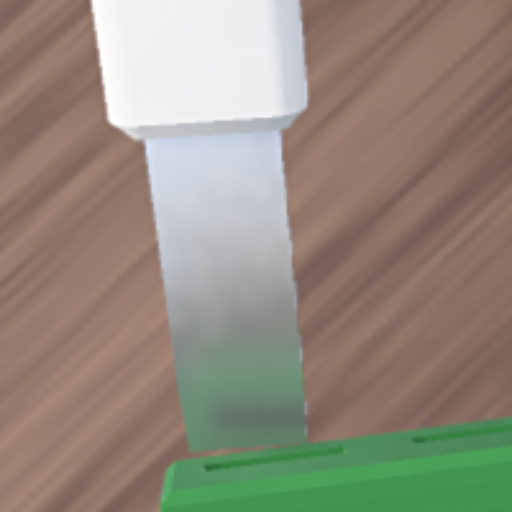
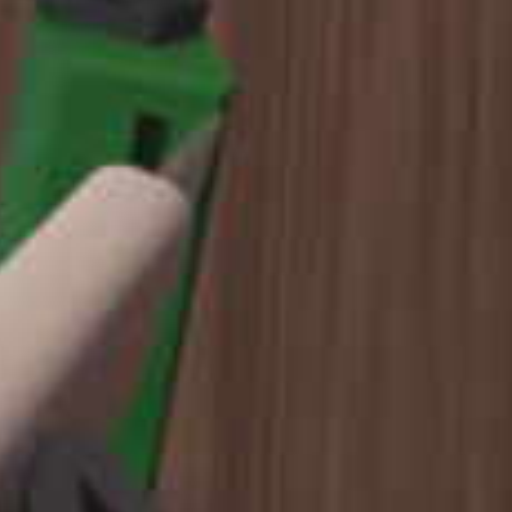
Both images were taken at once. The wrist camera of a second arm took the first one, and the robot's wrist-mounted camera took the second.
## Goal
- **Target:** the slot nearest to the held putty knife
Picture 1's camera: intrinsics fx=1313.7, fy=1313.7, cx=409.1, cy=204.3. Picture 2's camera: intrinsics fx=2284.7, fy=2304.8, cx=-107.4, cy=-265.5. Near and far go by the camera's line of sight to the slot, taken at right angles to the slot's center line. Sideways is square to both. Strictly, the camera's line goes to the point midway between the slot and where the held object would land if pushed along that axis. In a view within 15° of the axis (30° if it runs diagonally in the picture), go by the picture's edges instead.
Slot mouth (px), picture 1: [274, 458]
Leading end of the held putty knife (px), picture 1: [248, 445]
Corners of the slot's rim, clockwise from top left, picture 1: [203, 465], [343, 446], [346, 452], [203, 471]
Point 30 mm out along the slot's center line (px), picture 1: [245, 174]
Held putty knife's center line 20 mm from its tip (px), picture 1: [229, 277]
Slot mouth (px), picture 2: [140, 189]
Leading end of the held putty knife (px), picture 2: [199, 175]
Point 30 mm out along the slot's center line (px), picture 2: [187, 305]
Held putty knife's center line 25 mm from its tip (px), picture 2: [145, 243]
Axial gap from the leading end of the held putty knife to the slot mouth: 1 mm
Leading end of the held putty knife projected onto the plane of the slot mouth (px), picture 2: [198, 173]
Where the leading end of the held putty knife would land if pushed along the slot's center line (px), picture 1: [249, 452]
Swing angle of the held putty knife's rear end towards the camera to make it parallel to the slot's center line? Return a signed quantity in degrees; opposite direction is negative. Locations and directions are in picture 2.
-12
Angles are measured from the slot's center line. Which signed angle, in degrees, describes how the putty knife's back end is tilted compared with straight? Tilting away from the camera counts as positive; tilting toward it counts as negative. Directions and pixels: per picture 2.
-12°
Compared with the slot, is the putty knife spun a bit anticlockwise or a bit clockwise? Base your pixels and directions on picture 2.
clockwise
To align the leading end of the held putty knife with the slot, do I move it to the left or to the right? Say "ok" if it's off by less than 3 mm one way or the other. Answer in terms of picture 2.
Left
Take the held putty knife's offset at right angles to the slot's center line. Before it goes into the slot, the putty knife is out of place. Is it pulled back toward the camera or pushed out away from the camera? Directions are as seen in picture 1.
Pushed out
